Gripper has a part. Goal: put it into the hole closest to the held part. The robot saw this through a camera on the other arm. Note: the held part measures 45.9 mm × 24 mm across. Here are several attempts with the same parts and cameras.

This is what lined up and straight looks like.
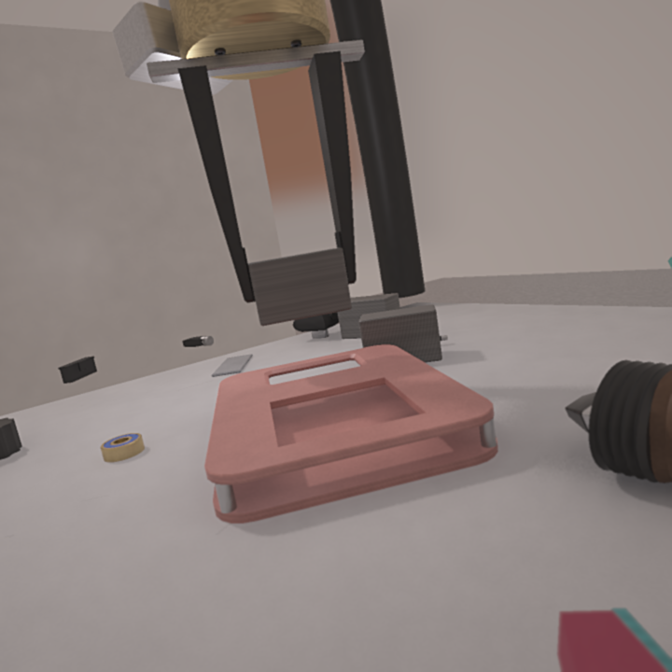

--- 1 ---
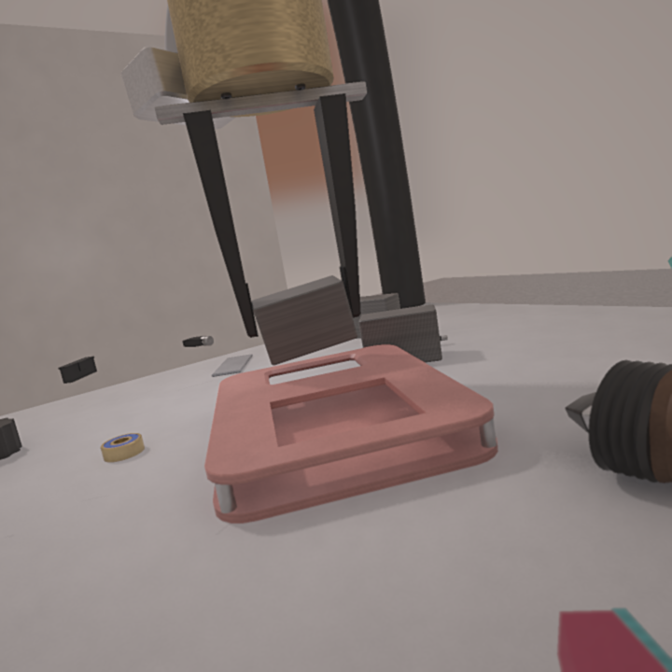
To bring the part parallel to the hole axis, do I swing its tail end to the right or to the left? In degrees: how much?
Right, 6°
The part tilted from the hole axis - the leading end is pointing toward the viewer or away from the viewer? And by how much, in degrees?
Away, 6°
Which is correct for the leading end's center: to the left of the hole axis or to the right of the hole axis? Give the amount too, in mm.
Right, 1.0 mm
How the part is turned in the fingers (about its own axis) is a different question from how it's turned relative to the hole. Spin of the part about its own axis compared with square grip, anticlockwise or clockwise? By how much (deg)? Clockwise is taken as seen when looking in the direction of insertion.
0°
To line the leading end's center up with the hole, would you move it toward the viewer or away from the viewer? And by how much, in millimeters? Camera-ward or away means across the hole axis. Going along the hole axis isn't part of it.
Toward, 3.7 mm
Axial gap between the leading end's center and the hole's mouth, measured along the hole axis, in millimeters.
11.1 mm

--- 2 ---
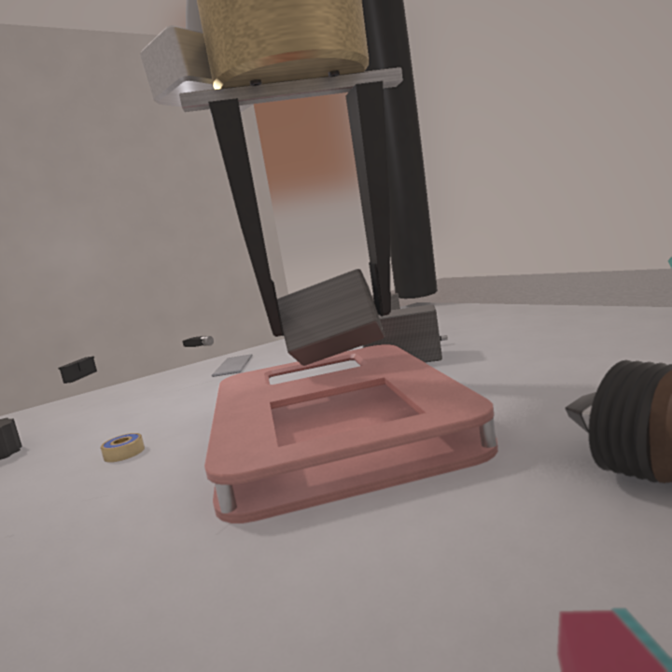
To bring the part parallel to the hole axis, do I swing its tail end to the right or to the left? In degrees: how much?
Right, 5°
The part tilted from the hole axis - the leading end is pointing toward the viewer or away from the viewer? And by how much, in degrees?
Toward, 34°
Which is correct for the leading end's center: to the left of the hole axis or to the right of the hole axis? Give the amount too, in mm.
Right, 13.9 mm
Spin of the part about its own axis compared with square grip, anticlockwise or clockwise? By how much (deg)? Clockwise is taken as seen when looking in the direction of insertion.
Clockwise, 19°
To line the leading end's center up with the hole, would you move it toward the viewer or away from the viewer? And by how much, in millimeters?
Away, 11.7 mm
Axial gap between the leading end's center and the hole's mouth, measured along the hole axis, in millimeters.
12.3 mm

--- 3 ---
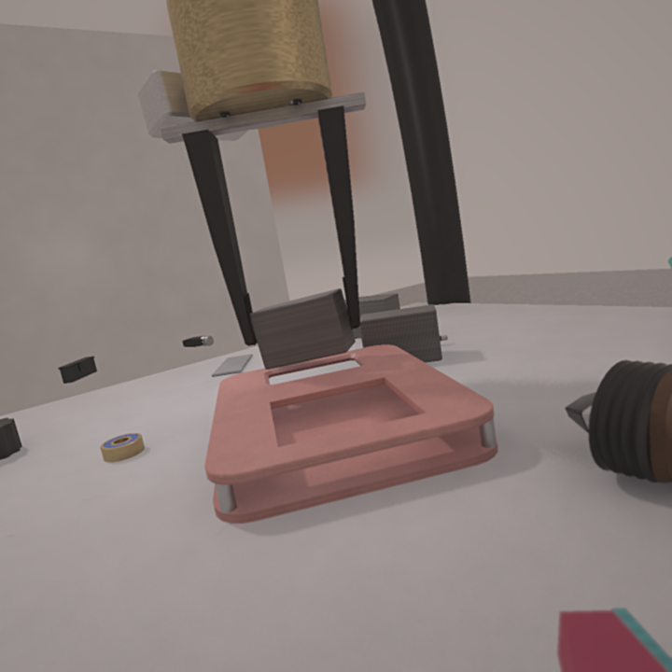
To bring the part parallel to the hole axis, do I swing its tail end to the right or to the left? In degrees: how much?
Right, 5°
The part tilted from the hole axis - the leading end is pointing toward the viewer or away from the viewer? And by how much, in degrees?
Toward, 2°
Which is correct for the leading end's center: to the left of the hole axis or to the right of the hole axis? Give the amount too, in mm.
Left, 0.4 mm
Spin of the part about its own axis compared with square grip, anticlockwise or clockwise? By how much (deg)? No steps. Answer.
Clockwise, 14°
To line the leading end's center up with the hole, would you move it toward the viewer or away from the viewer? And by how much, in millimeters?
Toward, 6.4 mm
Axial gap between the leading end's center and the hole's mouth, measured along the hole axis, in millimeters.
5.3 mm

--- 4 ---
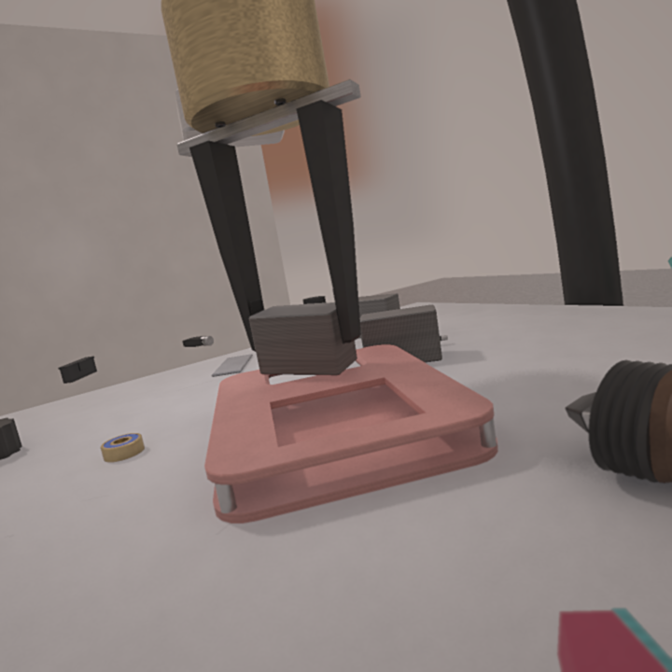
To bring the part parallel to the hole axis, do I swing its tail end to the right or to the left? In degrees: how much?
0°
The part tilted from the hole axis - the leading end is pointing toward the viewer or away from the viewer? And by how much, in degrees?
Away, 4°
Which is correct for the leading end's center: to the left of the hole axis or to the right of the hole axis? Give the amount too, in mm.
Left, 2.6 mm
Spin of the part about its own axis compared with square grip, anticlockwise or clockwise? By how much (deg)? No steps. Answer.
0°
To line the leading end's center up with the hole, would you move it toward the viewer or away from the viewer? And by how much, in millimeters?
Away, 3.8 mm
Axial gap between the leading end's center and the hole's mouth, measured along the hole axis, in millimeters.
2.1 mm

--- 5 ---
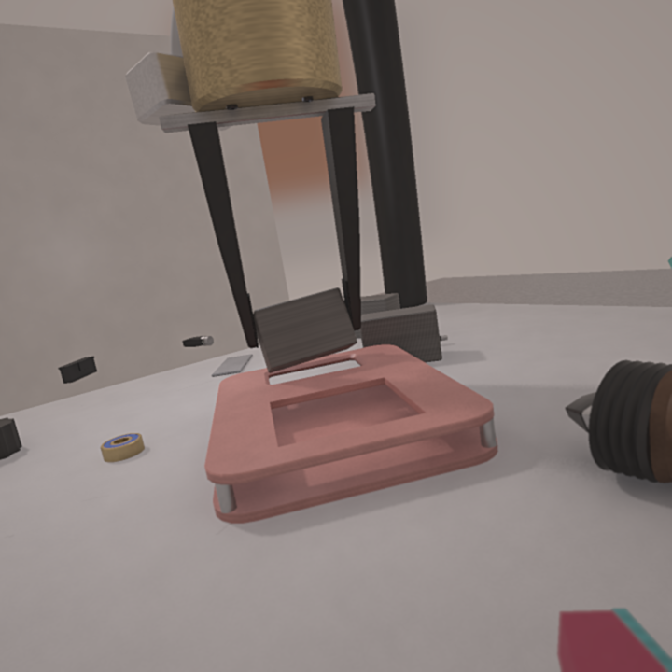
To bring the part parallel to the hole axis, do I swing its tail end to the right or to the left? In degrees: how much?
Right, 7°
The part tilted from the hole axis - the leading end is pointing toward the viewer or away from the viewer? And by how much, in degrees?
Toward, 17°
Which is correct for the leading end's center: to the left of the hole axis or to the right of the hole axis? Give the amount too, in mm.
0.0 mm
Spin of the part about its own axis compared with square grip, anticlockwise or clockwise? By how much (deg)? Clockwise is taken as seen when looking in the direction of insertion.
Anticlockwise, 5°
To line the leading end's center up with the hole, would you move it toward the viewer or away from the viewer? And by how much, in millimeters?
0.0 mm
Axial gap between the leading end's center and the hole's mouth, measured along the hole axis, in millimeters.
5.2 mm

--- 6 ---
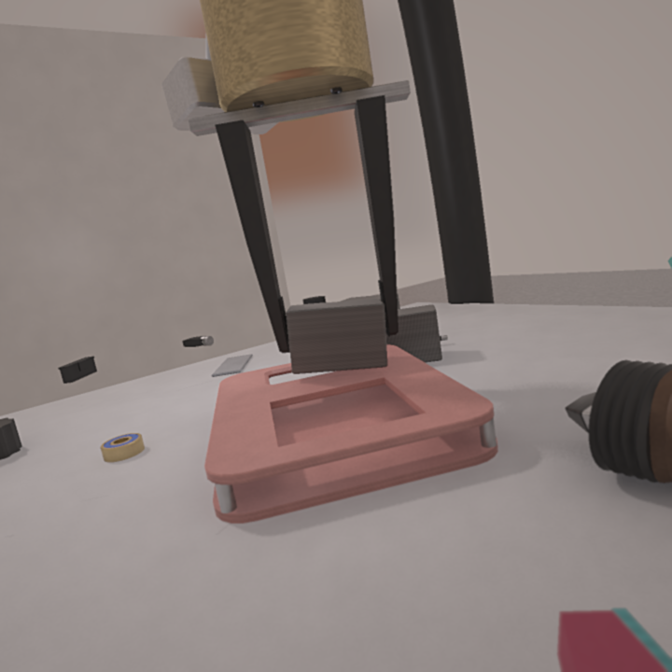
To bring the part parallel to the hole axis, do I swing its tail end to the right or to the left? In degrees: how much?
Left, 5°
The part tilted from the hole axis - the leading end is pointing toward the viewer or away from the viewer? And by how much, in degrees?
0°
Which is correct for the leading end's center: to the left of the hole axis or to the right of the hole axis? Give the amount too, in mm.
Right, 13.0 mm
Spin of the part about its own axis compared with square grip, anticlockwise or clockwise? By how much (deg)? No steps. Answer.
0°
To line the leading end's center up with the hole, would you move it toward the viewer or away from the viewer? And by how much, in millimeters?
Away, 11.9 mm
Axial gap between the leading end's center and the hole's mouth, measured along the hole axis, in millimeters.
2.2 mm

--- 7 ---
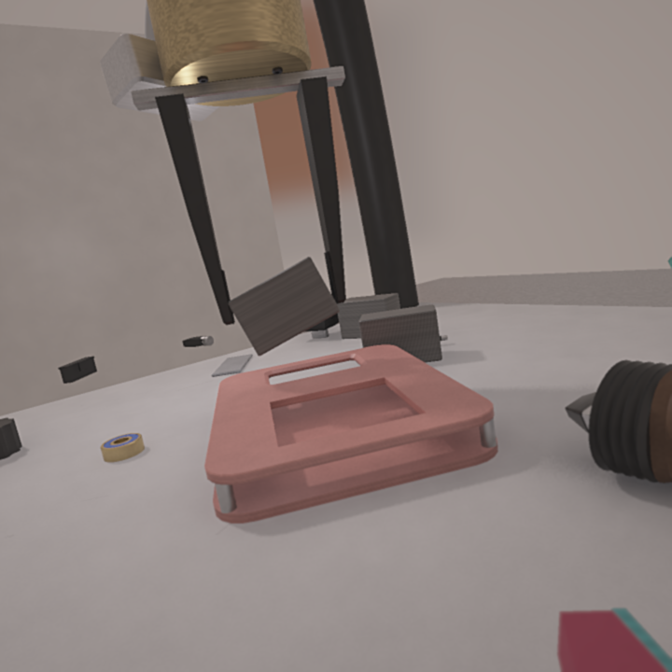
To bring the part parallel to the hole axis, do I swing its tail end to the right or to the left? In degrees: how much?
Right, 19°
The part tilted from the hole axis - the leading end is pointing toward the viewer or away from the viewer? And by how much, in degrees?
Toward, 7°
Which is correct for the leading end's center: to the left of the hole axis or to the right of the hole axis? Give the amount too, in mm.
Left, 3.8 mm
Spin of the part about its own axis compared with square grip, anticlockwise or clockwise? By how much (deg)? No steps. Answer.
Clockwise, 8°
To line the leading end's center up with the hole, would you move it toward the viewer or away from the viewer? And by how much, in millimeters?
Away, 1.6 mm
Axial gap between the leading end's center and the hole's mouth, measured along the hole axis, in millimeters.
20.1 mm
